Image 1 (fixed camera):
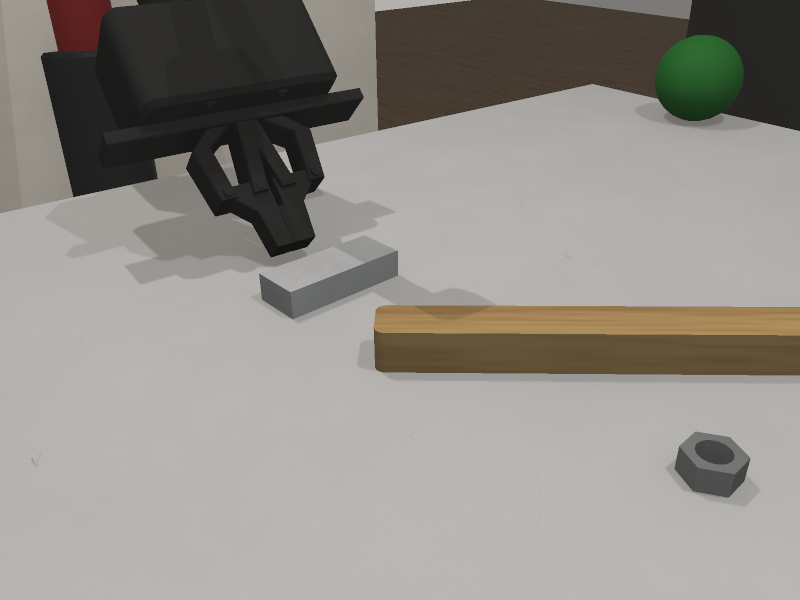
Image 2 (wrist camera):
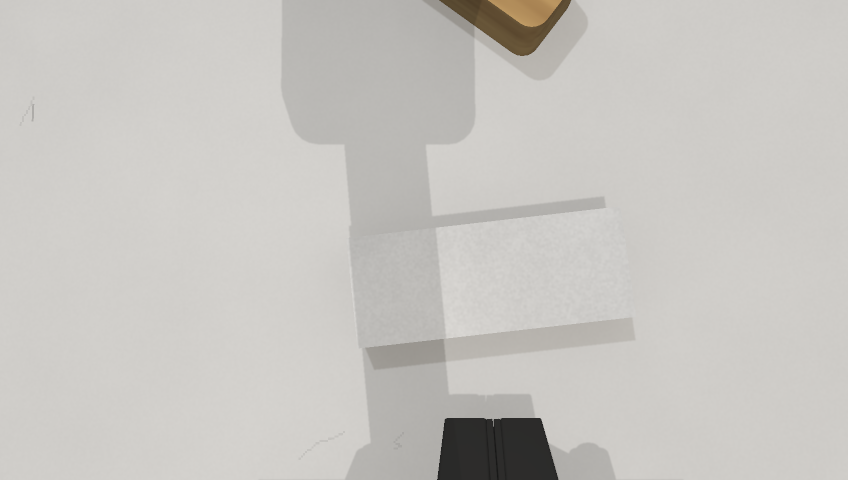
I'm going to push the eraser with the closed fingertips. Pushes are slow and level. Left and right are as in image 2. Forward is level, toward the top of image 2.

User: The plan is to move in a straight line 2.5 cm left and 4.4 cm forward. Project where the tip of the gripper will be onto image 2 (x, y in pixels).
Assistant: (369, 218)

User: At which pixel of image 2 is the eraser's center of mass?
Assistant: (487, 278)

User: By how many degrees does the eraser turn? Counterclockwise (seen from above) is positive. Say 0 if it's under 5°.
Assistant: -46

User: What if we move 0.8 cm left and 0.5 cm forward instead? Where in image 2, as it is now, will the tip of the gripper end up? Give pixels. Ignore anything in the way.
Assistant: (450, 410)
